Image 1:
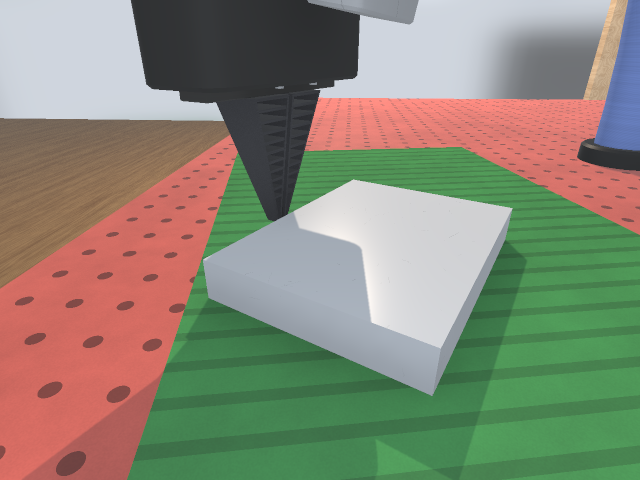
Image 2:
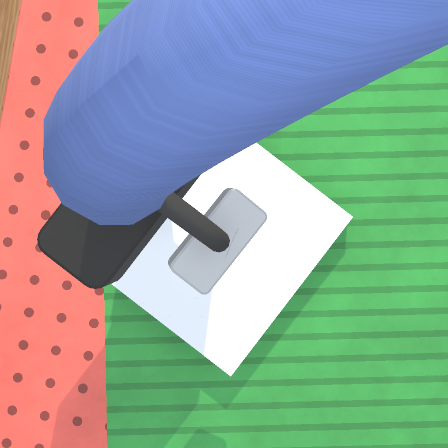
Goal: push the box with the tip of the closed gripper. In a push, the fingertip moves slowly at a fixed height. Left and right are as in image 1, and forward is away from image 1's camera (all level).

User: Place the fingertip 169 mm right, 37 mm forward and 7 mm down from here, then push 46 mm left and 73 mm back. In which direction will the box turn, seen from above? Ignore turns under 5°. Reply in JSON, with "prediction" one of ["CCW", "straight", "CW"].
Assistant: {"prediction": "CW"}
